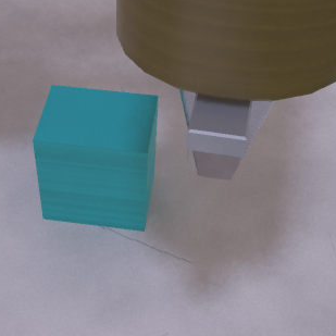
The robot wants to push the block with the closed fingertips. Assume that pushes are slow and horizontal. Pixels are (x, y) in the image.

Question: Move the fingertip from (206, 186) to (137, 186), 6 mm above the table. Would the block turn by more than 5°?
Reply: No
